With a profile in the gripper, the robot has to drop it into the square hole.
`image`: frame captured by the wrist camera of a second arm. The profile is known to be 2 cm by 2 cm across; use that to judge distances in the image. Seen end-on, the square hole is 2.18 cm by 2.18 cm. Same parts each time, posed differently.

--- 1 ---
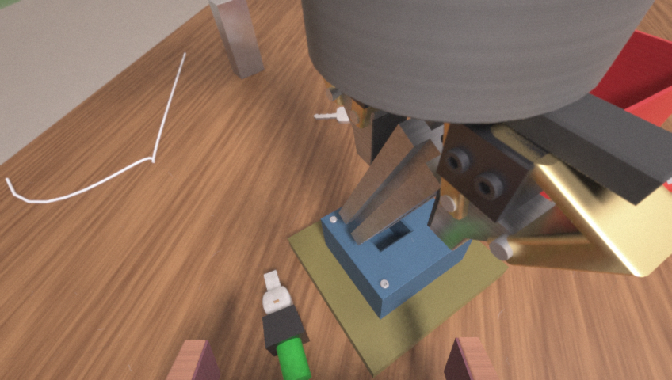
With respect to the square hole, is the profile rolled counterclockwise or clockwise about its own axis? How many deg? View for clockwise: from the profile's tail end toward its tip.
1° clockwise
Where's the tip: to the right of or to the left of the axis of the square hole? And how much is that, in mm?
10.7 mm left
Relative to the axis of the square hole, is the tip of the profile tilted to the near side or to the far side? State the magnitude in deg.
19° to the far side
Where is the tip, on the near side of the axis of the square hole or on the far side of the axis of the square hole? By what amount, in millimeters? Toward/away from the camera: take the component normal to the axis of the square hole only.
4.4 mm to the near side
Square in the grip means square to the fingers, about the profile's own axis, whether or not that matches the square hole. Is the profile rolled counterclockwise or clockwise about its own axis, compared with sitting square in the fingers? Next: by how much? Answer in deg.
0°
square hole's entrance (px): x=383, y=226
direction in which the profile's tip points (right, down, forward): [-0.17, 0.34, 0.93]

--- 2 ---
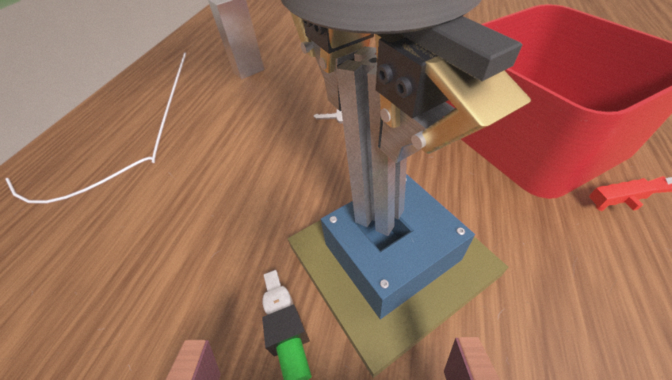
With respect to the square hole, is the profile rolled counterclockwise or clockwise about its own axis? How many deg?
25° counterclockwise
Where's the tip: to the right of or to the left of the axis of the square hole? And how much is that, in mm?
2.4 mm left
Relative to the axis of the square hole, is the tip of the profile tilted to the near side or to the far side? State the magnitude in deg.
4° to the near side
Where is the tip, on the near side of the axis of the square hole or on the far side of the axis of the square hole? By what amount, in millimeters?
2.7 mm to the far side
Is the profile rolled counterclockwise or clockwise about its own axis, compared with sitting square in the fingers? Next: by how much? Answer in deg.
25° counterclockwise
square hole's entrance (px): x=383, y=226
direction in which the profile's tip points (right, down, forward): [0.12, 0.70, 0.71]

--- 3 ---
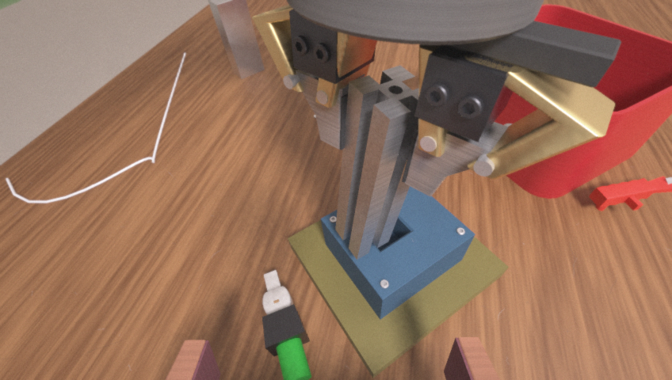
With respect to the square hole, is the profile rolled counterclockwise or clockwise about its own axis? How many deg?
1° clockwise
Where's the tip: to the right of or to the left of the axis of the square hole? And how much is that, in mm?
11.5 mm left
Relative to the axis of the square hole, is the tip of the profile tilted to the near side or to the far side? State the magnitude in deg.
1° to the far side
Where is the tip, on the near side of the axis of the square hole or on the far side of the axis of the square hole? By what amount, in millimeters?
12.3 mm to the near side
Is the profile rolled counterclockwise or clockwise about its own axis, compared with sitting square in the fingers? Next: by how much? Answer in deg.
19° clockwise
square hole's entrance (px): x=383, y=226
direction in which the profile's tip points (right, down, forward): [-0.05, 0.61, 0.79]

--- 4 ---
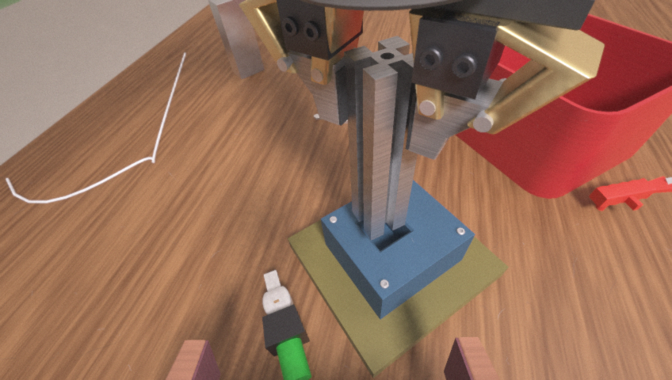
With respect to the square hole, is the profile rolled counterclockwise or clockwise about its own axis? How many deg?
8° clockwise
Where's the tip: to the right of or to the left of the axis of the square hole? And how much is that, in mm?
3.2 mm left
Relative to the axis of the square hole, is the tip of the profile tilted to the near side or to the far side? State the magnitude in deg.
0°
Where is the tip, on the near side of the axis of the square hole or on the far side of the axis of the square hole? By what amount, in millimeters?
3.9 mm to the near side
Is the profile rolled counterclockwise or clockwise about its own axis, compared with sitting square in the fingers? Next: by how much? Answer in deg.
31° clockwise
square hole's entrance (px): x=383, y=226
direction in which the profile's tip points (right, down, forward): [0.07, 0.64, 0.76]

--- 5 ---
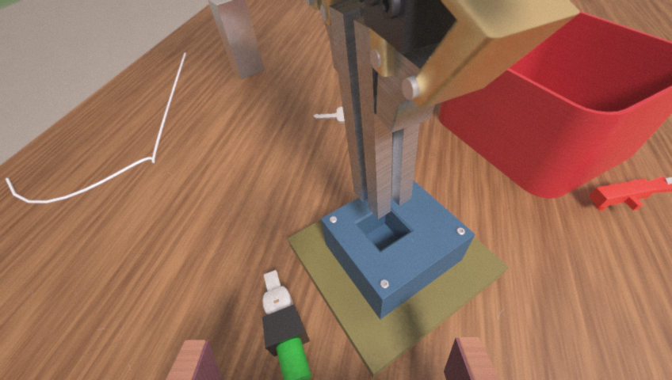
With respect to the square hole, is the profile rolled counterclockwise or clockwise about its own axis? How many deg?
1° clockwise
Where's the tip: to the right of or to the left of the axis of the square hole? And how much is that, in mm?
1.9 mm left
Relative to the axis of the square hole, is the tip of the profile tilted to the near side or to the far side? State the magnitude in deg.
3° to the far side
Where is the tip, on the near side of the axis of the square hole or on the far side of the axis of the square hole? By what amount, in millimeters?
0.4 mm to the near side
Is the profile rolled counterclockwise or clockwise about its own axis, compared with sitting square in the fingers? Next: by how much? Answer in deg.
9° counterclockwise
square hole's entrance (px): x=383, y=226
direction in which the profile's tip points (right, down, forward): [0.13, 0.60, 0.79]

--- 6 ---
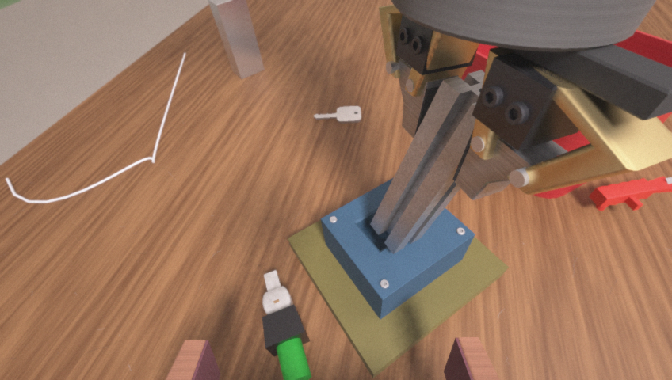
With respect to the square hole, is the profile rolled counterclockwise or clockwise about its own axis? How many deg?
0°
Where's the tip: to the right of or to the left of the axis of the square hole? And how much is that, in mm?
6.7 mm right
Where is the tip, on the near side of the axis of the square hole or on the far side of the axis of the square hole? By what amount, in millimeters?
5.3 mm to the near side
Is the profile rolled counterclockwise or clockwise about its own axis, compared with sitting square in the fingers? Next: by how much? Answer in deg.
12° counterclockwise
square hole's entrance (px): x=383, y=226
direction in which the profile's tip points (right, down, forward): [-0.18, 0.61, 0.77]
